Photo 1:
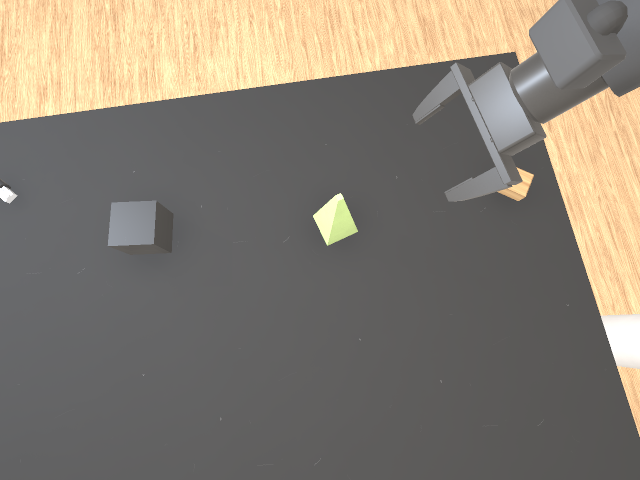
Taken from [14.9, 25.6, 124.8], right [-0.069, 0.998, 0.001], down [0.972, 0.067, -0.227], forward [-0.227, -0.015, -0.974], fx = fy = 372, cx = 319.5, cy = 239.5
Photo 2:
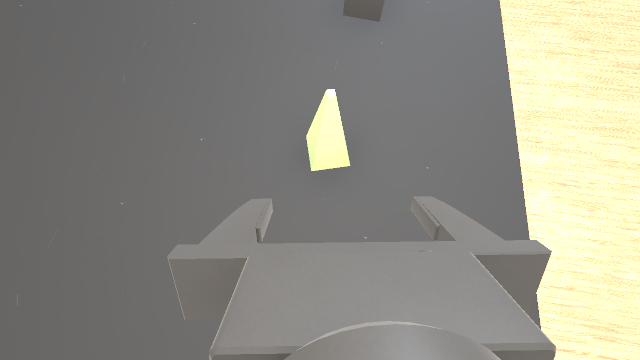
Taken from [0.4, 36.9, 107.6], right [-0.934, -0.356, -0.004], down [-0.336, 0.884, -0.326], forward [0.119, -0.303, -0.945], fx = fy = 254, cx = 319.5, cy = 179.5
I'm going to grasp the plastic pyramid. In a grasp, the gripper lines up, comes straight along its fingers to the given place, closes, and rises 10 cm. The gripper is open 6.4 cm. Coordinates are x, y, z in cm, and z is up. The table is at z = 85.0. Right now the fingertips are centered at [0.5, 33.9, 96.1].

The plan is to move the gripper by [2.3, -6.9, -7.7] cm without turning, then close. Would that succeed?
Yes.

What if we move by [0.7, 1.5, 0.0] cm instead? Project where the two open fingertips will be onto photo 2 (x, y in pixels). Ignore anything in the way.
[245, 229] and [388, 227]

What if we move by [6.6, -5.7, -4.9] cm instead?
[235, 119] and [321, 118]

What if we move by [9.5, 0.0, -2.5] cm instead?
[135, 159] and [242, 158]

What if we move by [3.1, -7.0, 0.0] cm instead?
[272, 71] and [387, 69]

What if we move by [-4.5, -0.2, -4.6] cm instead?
[354, 243] and [458, 242]

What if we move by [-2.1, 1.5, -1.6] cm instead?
[304, 253] and [433, 251]

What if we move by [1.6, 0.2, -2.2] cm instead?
[252, 206] and [368, 205]

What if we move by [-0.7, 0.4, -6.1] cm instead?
[296, 234] and [389, 233]
